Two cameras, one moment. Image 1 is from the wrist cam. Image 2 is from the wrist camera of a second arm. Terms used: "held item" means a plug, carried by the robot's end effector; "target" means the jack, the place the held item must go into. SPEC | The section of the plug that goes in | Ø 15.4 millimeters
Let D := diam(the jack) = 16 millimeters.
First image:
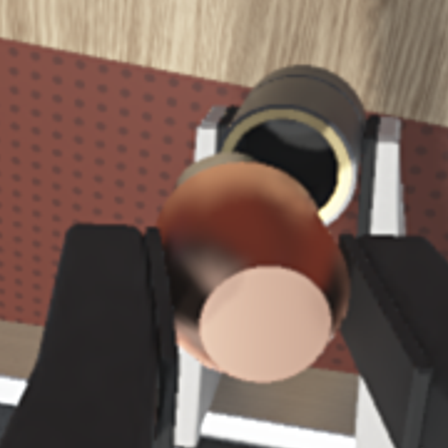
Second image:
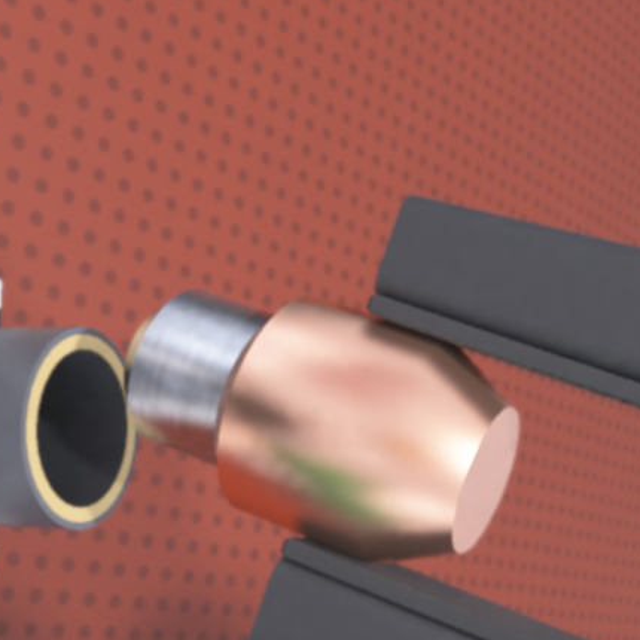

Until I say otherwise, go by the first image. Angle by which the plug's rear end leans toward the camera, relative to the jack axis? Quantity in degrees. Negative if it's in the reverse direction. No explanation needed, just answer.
7
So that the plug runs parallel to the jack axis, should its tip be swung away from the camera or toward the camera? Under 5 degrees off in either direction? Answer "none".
Toward
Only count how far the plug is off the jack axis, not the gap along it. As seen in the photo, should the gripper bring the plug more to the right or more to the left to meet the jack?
It should bring it more to the right.
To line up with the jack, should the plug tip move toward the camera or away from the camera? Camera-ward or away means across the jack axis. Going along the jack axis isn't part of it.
Toward
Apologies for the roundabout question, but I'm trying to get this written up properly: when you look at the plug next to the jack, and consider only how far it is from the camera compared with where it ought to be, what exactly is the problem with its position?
It's too far from the camera
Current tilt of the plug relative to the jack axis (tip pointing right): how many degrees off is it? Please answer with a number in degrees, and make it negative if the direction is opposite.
-17
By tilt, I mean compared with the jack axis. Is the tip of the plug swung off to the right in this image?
No.
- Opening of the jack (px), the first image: (283, 170)
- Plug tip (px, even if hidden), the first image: (223, 198)
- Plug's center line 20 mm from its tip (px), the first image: (244, 261)
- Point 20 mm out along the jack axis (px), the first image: (261, 224)
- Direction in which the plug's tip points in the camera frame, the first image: [0.03, -0.31, 0.95]
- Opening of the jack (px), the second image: (84, 428)
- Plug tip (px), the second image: (157, 357)
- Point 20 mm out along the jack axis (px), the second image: (265, 431)
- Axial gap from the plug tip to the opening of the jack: 9 mm
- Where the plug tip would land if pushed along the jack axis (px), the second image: (76, 357)
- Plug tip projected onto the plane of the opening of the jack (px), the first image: (235, 176)
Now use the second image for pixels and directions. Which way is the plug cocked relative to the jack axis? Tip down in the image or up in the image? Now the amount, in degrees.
Up, 18 degrees
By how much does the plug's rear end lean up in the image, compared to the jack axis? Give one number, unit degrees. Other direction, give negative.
-18
